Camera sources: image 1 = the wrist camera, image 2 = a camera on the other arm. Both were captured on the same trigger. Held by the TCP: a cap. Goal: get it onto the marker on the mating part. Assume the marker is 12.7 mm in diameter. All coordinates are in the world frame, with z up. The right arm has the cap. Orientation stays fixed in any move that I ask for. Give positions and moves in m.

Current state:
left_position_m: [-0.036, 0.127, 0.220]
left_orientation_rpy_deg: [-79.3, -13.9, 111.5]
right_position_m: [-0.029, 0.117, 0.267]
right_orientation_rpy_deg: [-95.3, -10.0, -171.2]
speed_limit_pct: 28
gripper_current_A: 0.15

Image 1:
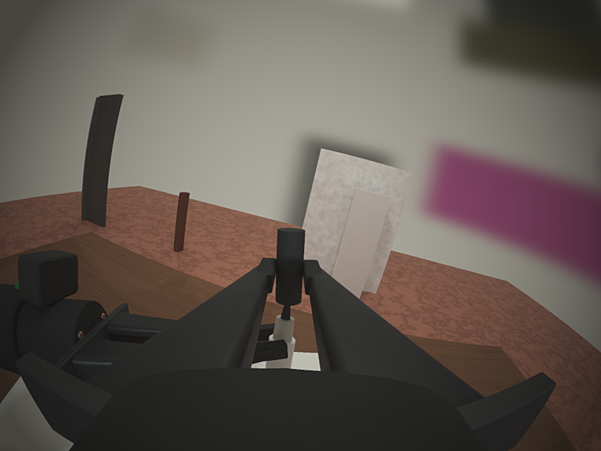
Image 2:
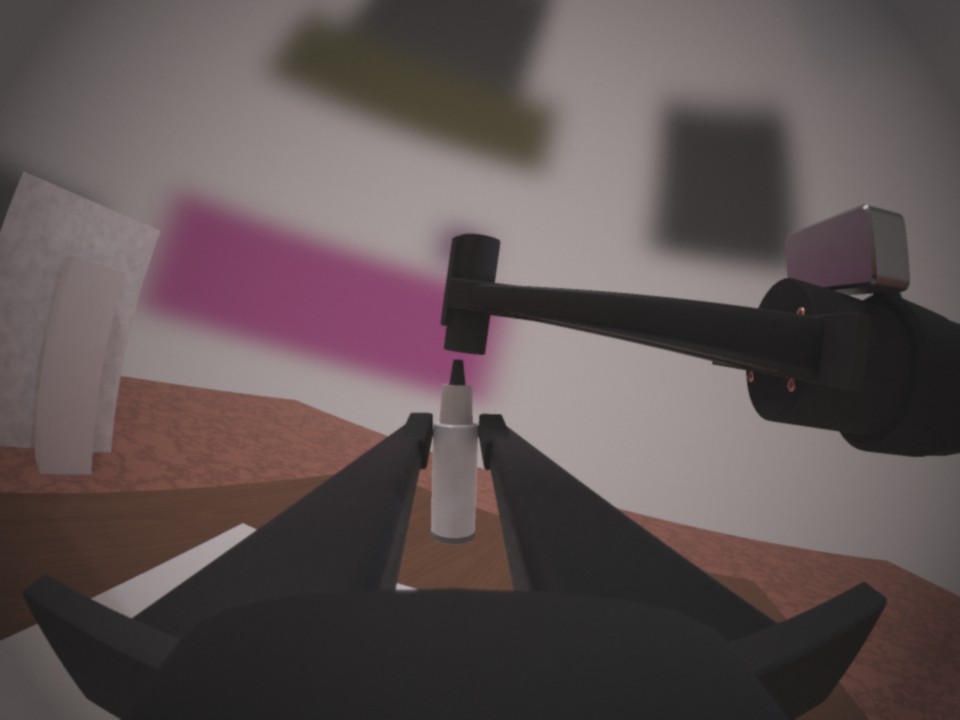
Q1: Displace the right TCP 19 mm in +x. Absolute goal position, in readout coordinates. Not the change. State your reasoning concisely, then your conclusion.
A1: Now at [-0.029, 0.117, 0.267]
Move by [0.019, 0.000, 0.000]
x: -0.029 + 0.019 = -0.010
y: 0.117 + 0.000 = 0.117
z: 0.267 + 0.000 = 0.267
So: [-0.010, 0.117, 0.267]
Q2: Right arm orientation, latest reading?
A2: [-95.3, -10.0, -171.2]
